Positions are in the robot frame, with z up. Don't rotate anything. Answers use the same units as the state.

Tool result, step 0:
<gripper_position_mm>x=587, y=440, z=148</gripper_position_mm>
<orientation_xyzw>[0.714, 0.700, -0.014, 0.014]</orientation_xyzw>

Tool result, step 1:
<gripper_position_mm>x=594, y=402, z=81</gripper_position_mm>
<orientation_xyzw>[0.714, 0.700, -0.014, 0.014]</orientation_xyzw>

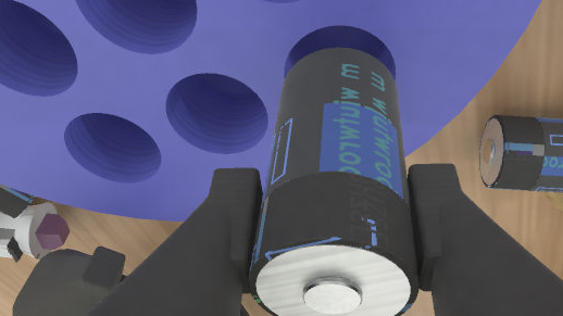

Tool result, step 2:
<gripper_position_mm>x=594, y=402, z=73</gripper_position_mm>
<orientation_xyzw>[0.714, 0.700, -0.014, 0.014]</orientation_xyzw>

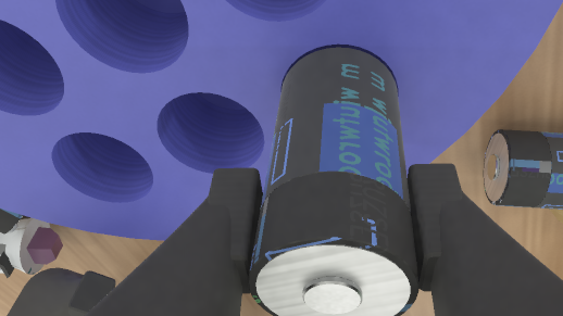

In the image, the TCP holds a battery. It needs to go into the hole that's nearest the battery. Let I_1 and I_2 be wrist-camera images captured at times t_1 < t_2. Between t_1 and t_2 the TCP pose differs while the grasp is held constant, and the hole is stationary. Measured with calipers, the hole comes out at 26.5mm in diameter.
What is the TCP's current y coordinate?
402 mm

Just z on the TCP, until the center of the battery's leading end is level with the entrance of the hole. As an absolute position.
x=594, y=402, z=72

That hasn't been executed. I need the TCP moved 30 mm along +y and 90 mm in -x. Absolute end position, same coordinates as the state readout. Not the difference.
x=504, y=432, z=73

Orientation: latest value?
[0.714, 0.700, -0.014, 0.014]

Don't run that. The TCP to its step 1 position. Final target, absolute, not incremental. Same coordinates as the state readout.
x=594, y=402, z=81
